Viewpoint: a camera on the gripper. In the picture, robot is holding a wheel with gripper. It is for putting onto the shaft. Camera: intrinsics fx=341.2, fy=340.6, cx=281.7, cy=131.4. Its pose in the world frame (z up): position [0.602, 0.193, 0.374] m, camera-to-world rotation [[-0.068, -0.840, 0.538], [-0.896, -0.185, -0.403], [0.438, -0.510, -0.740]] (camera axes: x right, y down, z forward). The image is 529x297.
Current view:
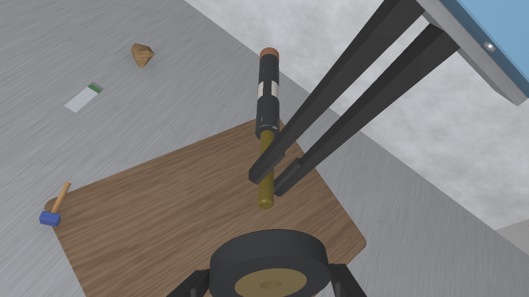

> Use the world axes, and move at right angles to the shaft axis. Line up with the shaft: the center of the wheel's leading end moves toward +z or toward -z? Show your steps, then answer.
Move to the right ≈ -2.1 mm, along [-0.07, -0.91, 0.40]
Move away from the viewer ≈ 3.3 mm, along [-0.22, -0.38, -0.90]
z: -2.1 × 0.4 + 3.3 × -0.9 = -3.8 mm
Final answer: -z

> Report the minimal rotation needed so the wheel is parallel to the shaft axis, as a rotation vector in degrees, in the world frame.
[-1, -3, -5]

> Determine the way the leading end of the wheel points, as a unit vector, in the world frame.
[0.97, -0.06, -0.23]

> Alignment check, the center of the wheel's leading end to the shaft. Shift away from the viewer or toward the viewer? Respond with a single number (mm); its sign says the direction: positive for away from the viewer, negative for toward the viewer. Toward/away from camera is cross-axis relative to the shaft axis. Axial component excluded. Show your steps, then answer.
Leading end at (268, 258), shaft at (265, 205)
Gap along the axis ≈ 30.4 mm
Pushed straight on, it lands at (269, 202)
Its miss has a component of 3.5 px toward the viewer
Scale that way ≈ 1.08 px/mm
Offset = 3.5 / 1.08 = 3.2 mm
Final answer: 3.2

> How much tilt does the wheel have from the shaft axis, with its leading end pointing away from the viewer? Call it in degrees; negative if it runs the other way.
1

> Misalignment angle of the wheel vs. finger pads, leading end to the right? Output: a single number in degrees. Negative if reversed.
-6

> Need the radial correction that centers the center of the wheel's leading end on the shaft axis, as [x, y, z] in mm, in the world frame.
[-0.6, 0.7, -3.8]

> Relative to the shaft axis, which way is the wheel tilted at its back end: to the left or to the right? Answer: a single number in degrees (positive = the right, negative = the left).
6

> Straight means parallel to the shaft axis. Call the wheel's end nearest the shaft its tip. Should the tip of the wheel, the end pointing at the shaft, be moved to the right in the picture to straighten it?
Yes

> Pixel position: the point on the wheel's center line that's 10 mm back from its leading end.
(270, 280)

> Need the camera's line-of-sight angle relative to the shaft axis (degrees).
57°

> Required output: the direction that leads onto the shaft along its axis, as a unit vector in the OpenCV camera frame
[-0.01, -0.70, 0.71]
